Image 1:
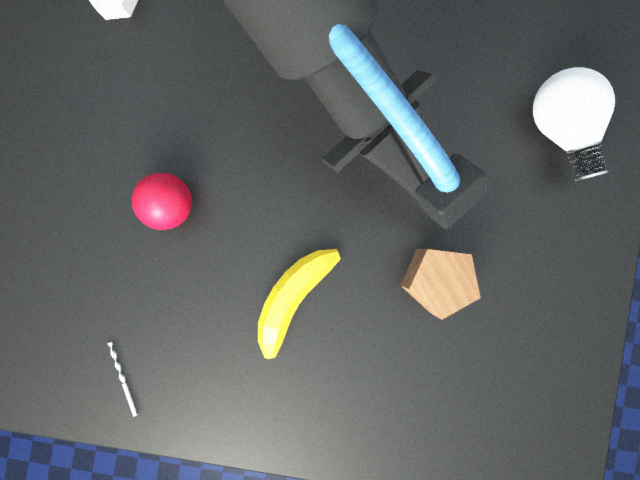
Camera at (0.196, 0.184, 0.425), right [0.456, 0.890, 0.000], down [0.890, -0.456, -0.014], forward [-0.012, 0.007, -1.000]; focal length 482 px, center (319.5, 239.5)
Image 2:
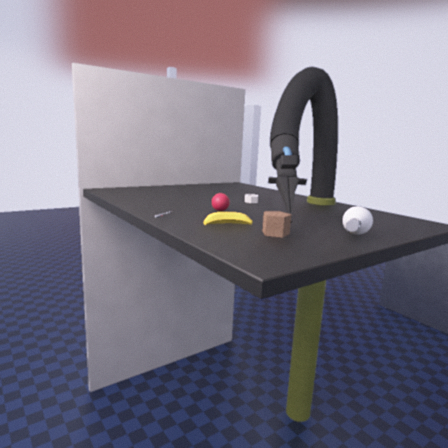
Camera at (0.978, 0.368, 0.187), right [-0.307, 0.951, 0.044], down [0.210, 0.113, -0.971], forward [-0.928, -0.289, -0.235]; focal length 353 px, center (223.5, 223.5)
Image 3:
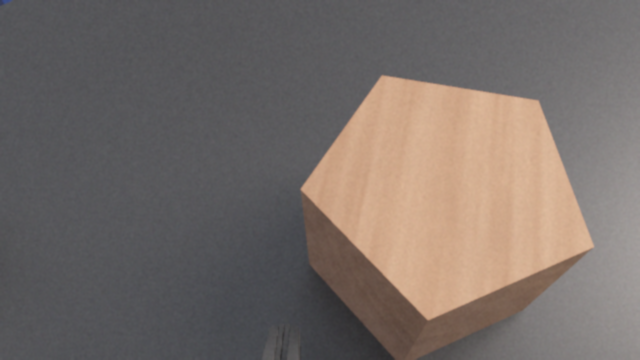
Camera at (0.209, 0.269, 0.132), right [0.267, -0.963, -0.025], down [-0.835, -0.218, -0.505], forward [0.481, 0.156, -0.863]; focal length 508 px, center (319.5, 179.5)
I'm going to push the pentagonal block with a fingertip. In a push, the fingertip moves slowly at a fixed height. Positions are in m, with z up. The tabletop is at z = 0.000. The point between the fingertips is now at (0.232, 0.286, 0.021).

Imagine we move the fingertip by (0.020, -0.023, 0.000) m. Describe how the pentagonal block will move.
It slides, and turns counterclockwise by about 15° (seen from above).
